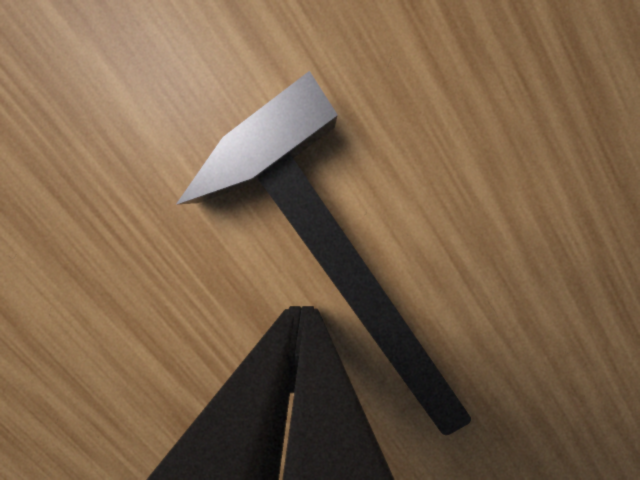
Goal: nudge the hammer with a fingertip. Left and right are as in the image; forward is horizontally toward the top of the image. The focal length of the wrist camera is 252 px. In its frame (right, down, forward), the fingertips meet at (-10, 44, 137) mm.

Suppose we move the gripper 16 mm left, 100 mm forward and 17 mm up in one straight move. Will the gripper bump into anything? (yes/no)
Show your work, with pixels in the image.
Path of the gripper's tip: (301, 320) to (255, 111)
Height above the table: 4 mm to 21 mm
After 37 mm, a finger hits the hammer at (306, 245).
Answer: yes
